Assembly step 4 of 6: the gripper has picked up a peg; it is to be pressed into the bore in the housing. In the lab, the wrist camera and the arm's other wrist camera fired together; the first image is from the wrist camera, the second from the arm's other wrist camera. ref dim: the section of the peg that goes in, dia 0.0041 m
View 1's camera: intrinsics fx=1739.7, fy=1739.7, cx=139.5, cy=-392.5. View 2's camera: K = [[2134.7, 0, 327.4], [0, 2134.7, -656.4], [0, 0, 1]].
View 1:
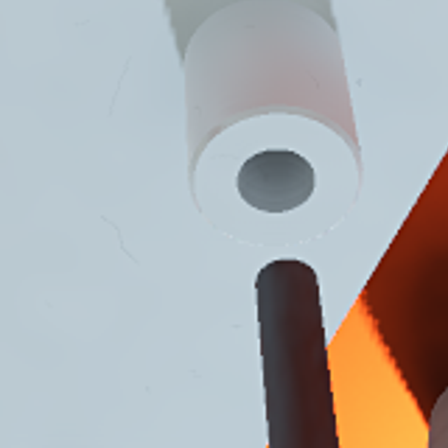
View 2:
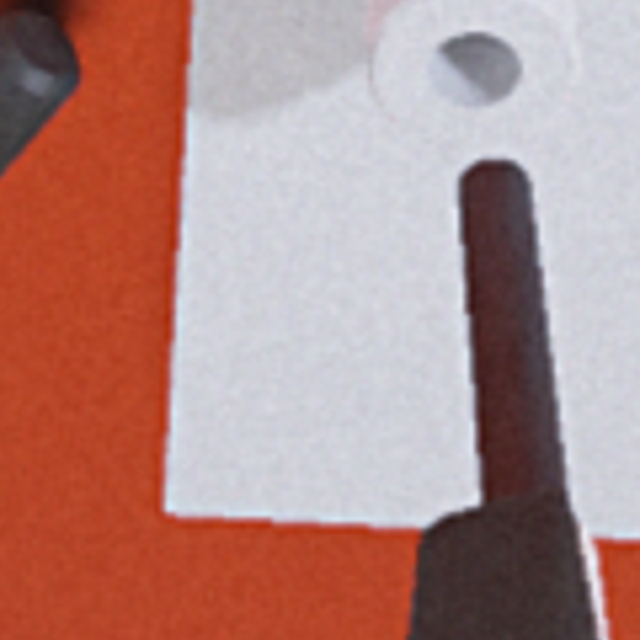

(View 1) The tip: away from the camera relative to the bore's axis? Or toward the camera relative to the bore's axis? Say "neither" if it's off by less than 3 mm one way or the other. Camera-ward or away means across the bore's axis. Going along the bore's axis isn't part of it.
neither

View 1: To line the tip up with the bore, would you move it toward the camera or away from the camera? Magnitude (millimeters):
0.6 mm toward
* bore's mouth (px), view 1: [276, 181]
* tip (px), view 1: [286, 283]
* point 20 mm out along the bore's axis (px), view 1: [300, 407]
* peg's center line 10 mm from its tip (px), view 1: [299, 405]
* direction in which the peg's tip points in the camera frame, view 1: [0.00, -0.38, 0.93]
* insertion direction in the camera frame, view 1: [0.00, -0.37, 0.93]
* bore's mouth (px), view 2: [474, 70]
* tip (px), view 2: [494, 186]
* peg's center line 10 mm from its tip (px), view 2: [508, 336]
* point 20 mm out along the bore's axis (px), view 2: [497, 353]
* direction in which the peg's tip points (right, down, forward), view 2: [0.00, -0.38, 0.93]
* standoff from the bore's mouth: 9.2 mm
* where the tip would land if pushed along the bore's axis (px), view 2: [483, 67]
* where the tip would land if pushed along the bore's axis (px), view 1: [276, 187]
